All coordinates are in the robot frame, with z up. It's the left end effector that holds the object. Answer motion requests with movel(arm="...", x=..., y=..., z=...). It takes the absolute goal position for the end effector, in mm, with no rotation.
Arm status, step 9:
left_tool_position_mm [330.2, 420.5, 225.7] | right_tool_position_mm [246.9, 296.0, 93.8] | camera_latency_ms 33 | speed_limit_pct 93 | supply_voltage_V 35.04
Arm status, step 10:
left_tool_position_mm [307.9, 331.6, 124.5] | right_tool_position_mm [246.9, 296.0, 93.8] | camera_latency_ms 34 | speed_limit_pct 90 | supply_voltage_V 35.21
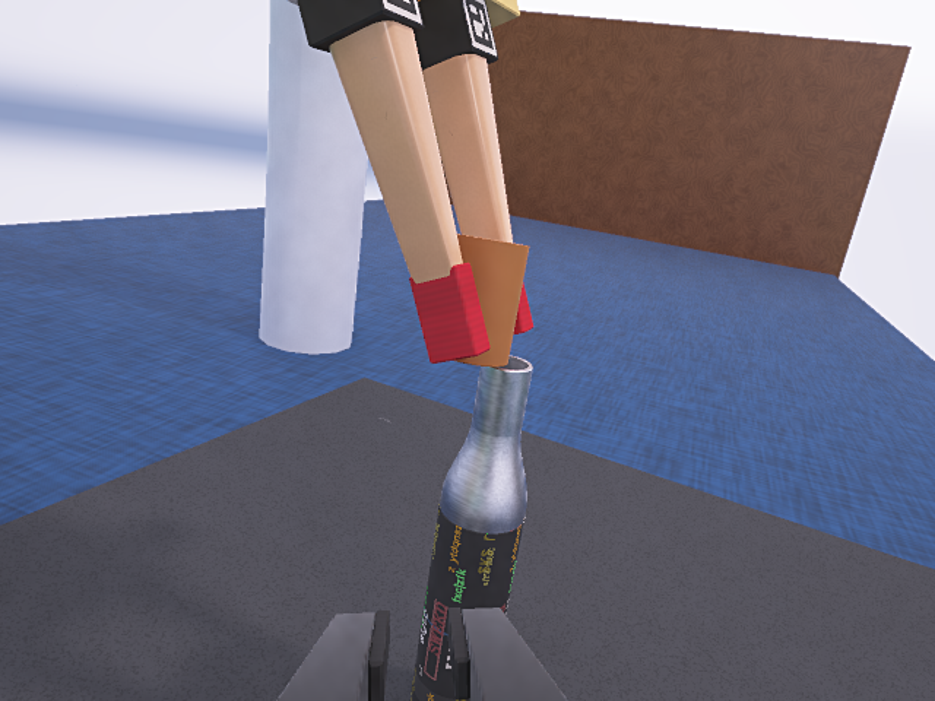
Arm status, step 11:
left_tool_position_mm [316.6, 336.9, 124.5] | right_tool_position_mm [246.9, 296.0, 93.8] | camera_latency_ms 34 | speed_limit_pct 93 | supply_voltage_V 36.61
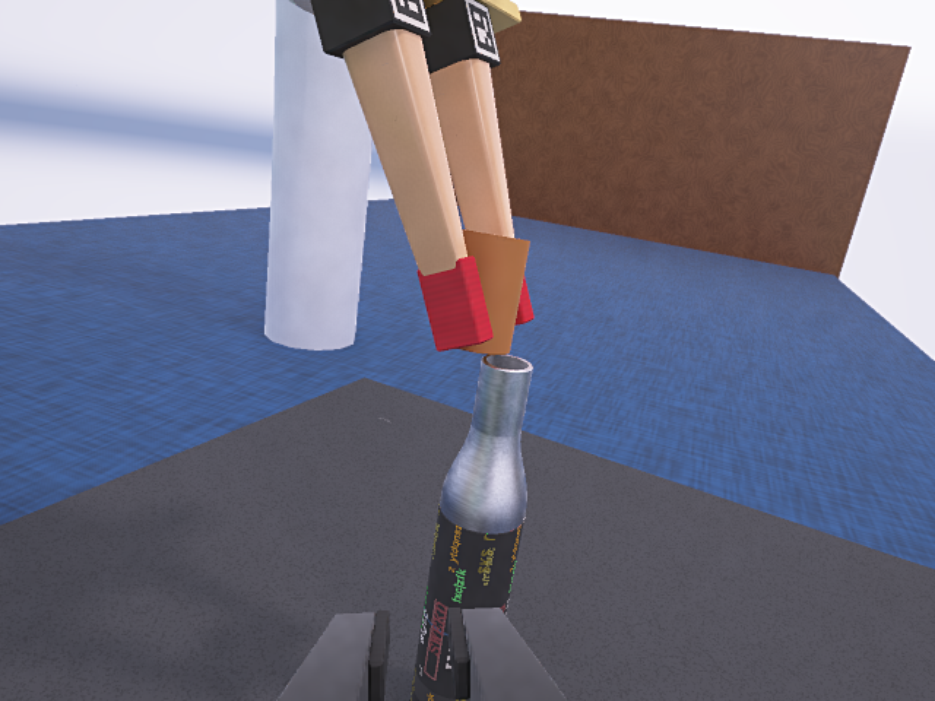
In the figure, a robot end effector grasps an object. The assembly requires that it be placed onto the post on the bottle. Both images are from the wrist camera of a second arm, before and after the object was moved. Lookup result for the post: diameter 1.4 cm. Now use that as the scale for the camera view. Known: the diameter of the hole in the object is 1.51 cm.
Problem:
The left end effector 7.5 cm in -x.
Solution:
movel(arm="left", x=241.6, y=336.9, z=124.5)
